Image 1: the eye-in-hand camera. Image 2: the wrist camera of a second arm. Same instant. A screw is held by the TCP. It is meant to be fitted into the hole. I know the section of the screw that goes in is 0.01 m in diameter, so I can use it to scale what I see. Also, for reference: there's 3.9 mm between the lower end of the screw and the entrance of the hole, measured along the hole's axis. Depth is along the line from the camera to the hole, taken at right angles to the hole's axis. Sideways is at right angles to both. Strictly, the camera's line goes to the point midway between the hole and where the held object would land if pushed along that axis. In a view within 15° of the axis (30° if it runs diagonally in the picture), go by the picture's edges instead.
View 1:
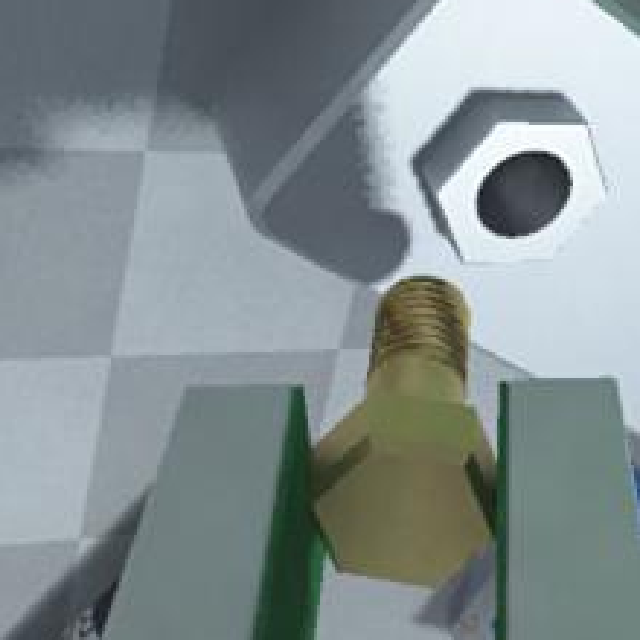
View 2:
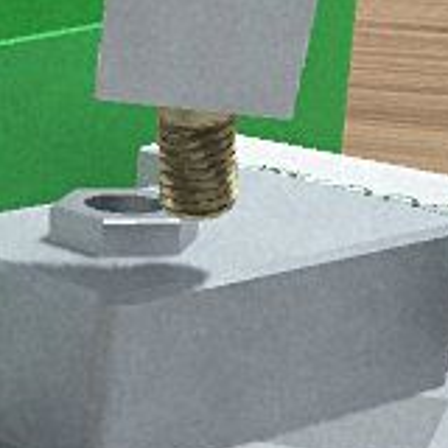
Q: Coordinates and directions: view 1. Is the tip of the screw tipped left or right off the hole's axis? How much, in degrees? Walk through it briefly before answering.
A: Tip at [423, 312]
30 mm back along its center line: [403, 514]
If it were straight, that would be at [523, 518]
The difference has a component of 101.2 px left
At about 11.68 px/mm, that's 101.2 / 11.68 = 8.7 mm
Its rear end leans asin(8.7 / 30) = 17° that way, so its tip points right
Answer: right, 17°
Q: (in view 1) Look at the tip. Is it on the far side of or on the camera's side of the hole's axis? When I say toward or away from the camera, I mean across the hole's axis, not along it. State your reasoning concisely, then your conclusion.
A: View 1: tip at [423, 312], hole at [524, 194]
View 2: tip at [197, 201], hole at [125, 203]
Let g be the gap along the axis, d the offset away from view 1's camera, and s the offset to the right in view 1
s ≈ -15.2 mm
In view 1 it looks 4.6 mm out along the axis: 0.64 g + 0.77 d + 0.06 s = 4.6
In view 2 it looks 0.8 mm out along the axis: 0.97 g + 0.08 d + 0.22 s = 0.8
Solving: g = 4.0 mm, d = 3.9 mm
Answer: far side
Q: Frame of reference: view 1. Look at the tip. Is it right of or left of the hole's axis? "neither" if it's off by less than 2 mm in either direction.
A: left
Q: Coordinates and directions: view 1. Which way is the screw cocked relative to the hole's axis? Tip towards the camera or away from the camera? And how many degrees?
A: away, 12°
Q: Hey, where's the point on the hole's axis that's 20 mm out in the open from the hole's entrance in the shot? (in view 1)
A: [596, 307]
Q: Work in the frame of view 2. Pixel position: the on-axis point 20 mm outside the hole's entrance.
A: [134, 54]
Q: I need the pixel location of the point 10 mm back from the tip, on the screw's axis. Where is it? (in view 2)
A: [196, 133]
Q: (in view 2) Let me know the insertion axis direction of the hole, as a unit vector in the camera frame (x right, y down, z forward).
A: [-0.02, 0.94, 0.34]
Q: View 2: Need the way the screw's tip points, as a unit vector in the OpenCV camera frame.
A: [0.12, 0.77, 0.63]
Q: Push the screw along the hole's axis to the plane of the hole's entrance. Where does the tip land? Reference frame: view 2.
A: [195, 230]
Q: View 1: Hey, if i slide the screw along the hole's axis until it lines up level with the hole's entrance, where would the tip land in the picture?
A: [413, 290]
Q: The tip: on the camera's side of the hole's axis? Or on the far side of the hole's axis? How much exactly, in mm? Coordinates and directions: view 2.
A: camera's side, 12.6 mm
